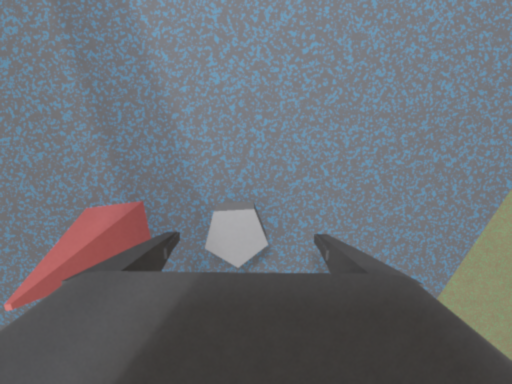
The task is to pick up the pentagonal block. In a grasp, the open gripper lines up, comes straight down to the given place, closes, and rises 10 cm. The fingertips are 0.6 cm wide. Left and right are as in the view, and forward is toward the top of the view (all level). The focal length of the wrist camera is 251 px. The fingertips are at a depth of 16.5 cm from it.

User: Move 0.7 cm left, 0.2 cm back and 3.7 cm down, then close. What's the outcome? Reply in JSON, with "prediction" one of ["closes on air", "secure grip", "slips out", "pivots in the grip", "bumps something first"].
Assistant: {"prediction": "secure grip"}

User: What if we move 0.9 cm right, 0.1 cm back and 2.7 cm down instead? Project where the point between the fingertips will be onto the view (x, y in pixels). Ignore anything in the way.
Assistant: (260, 224)

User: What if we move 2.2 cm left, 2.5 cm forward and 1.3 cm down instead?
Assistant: (215, 195)

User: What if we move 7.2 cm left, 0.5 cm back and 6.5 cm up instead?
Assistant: (64, 308)
